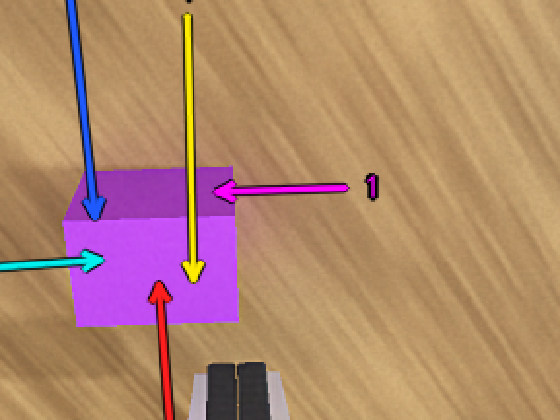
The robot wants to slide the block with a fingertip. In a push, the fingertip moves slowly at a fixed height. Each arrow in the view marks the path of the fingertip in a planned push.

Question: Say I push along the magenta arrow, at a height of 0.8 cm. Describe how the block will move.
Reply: It slides, and turns counterclockwise by about 10° (seen from above).
